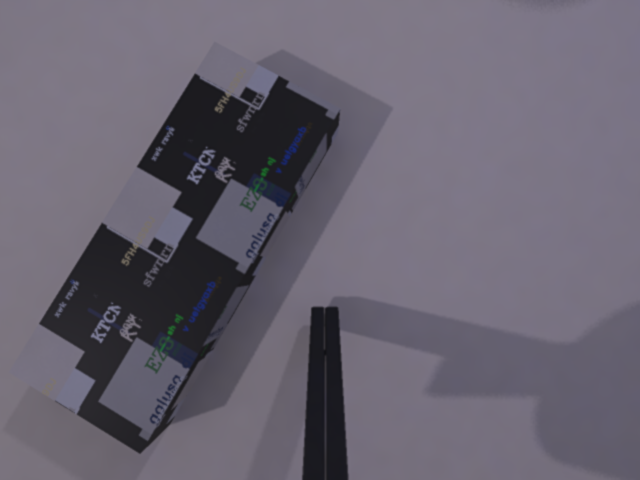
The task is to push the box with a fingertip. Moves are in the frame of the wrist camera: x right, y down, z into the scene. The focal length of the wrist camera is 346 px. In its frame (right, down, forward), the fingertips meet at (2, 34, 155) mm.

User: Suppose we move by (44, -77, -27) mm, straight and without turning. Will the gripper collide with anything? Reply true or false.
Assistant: false

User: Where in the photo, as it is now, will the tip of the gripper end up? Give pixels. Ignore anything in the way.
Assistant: (444, 124)

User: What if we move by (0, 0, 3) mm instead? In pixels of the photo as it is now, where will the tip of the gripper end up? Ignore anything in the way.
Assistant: (324, 314)
